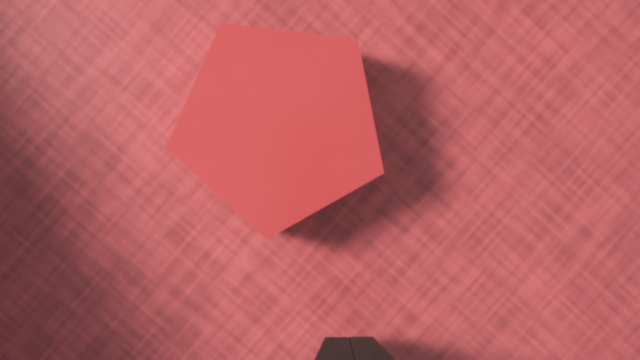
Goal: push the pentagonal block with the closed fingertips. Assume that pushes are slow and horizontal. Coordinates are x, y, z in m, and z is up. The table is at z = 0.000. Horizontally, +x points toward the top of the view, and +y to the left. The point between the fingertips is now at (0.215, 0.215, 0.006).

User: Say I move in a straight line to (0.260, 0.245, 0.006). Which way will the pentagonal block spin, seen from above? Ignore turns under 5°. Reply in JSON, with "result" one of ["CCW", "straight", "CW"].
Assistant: {"result": "CW"}
